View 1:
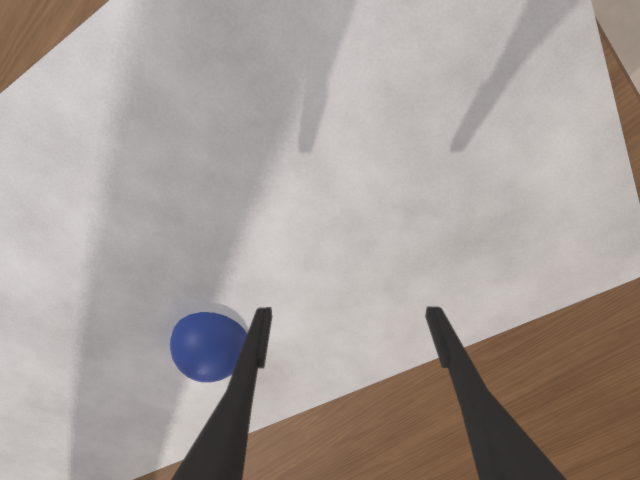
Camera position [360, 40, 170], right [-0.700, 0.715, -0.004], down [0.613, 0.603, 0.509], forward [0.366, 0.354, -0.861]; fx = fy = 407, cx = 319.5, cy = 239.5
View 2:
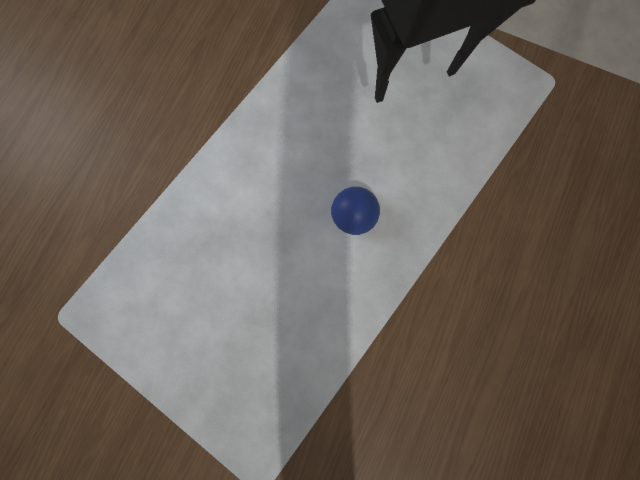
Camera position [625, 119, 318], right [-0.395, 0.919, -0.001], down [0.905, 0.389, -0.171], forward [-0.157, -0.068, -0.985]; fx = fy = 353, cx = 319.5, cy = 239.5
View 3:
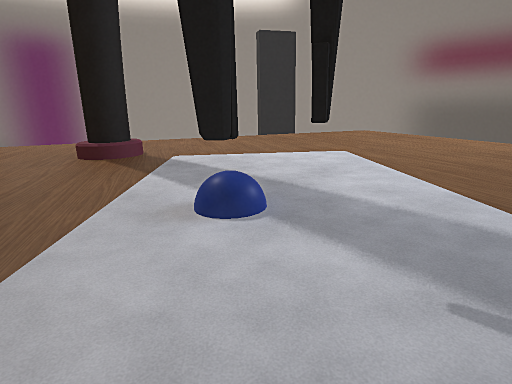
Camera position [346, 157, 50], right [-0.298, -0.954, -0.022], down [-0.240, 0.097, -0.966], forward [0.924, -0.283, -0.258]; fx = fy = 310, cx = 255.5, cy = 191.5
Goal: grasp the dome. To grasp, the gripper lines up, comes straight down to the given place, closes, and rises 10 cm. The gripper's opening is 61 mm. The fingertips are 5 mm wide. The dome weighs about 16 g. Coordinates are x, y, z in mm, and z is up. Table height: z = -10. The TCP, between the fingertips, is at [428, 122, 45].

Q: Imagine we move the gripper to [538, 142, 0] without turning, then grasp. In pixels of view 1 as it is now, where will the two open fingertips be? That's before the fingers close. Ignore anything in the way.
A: [185, 379] and [285, 378]

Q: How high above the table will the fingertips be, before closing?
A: 10 mm

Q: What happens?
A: A finger catches its edge, and pushes it aside.
